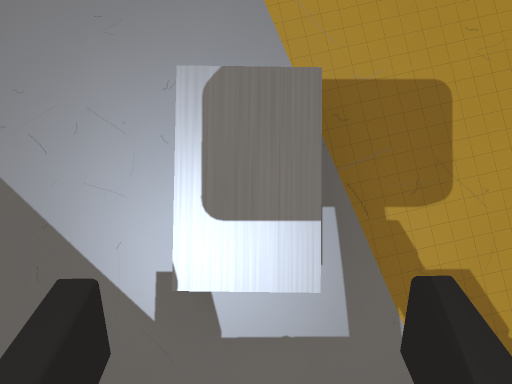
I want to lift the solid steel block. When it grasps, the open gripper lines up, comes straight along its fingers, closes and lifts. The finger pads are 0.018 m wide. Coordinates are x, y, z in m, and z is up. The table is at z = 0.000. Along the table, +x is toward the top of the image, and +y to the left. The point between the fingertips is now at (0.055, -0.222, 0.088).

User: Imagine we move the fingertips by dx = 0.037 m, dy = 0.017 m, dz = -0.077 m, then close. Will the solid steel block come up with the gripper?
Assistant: No.
